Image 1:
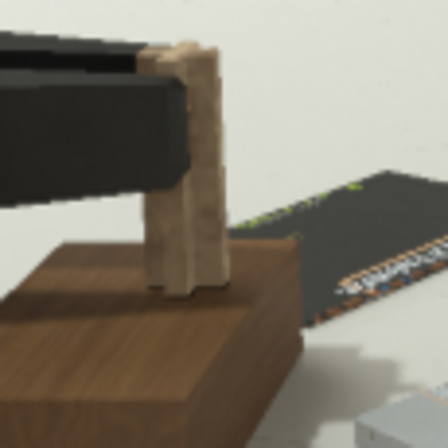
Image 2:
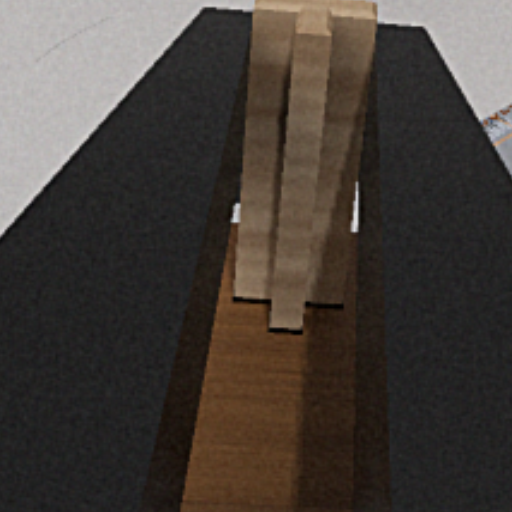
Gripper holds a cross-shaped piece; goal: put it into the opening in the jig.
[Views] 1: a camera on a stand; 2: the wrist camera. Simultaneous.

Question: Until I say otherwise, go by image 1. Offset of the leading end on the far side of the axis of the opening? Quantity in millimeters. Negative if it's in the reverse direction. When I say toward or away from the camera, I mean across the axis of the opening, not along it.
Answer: 0
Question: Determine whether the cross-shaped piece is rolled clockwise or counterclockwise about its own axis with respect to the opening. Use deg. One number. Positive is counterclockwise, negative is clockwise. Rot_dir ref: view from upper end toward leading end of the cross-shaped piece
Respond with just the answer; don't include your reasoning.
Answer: 0
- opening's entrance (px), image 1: [188, 285]
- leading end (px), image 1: [188, 284]
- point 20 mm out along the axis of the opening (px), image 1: [183, 172]
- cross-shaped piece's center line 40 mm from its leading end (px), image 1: [177, 56]
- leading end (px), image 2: [289, 293]
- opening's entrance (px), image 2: [288, 294]
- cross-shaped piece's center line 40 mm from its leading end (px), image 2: [315, 11]
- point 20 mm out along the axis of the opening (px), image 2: [301, 162]
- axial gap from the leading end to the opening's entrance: 0 mm
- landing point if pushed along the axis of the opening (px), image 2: [289, 294]
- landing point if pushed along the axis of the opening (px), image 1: [188, 285]
